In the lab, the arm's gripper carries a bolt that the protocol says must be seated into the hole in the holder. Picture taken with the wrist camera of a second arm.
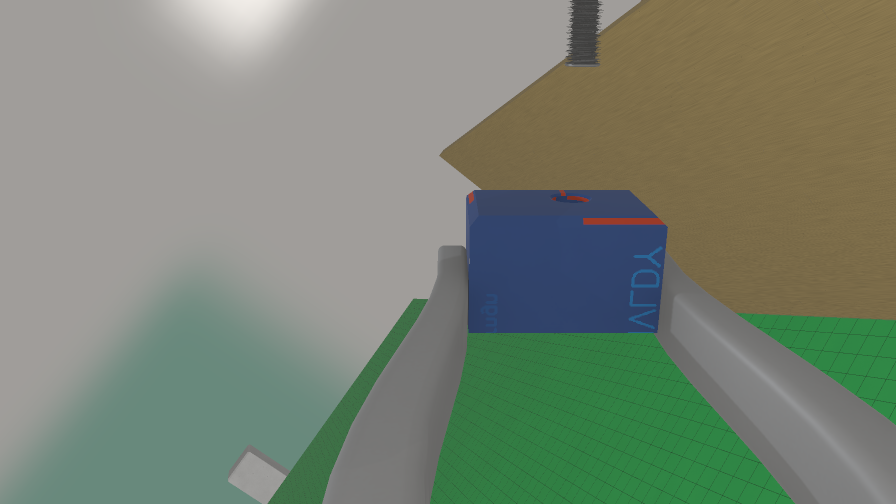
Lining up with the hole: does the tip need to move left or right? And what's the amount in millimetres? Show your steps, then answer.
Tip at (582, 66), hole at (570, 197)
Gap along the axis ≈ 28.2 mm
Pushed straight in, it lands at (575, 191)
Its miss has a component of 4.5 px right
Scale that way ≈ 4.46 px/mm
Offset = 4.5 / 4.46 = 1.0 mm
So: 1.0 mm left
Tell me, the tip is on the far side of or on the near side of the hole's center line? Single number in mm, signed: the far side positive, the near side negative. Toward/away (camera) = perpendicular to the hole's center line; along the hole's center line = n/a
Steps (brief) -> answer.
Tip at (582, 66), hole at (570, 197)
Gap along the axis ≈ 28.2 mm
Pushed straight in, it lands at (575, 191)
Its miss has a component of 6.3 px to the far side
Scale that way ≈ 1.0 px/mm
Offset = 6.3 / 1.0 = 6.3 mm
So: 6.3
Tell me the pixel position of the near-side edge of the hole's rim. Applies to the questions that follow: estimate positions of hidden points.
(570, 202)
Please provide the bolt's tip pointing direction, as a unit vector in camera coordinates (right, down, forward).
[0.00, 0.95, 0.31]
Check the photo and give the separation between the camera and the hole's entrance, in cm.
16.3 cm
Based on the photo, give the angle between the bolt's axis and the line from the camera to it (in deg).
87
